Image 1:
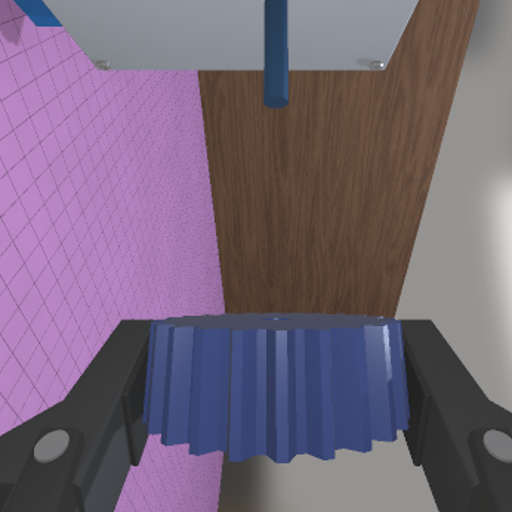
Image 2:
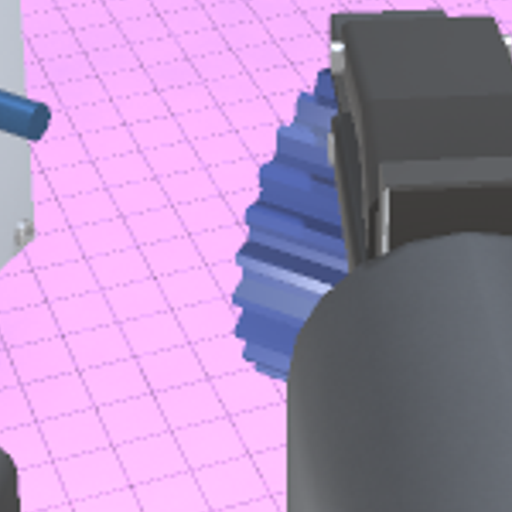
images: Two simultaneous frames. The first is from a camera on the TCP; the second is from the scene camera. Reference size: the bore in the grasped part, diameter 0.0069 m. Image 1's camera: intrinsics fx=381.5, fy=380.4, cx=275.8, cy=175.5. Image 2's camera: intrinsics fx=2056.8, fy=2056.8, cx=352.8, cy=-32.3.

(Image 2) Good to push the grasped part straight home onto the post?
Yes. It's lined up and straight, so guide it straight on.
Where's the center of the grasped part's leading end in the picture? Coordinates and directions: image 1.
(276, 319)
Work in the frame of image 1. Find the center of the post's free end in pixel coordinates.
(276, 102)
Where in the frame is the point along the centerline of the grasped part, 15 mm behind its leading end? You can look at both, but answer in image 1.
(276, 394)
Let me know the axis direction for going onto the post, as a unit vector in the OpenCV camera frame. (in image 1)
[0.00, -0.96, 0.29]
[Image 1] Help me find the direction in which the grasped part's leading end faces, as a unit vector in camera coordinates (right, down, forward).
[0.00, -0.96, 0.29]
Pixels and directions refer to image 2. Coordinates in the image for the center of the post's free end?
(39, 122)
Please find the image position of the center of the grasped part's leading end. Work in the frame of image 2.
(316, 213)
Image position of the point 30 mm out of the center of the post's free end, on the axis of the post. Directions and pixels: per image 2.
(189, 171)
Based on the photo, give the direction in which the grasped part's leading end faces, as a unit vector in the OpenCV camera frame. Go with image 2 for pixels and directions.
[-0.89, -0.24, 0.40]
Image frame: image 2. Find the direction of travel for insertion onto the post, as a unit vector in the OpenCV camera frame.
[-0.89, -0.24, 0.39]
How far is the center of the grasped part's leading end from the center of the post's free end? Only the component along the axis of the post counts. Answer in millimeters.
53.9 mm
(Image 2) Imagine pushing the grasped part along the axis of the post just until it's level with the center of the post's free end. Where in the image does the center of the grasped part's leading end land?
(39, 122)
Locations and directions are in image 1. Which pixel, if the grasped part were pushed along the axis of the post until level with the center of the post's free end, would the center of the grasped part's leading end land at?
(276, 102)
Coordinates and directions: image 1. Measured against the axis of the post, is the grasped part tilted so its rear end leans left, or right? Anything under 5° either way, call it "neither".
neither
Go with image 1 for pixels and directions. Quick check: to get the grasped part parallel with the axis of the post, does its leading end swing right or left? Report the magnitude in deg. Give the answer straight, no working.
0°
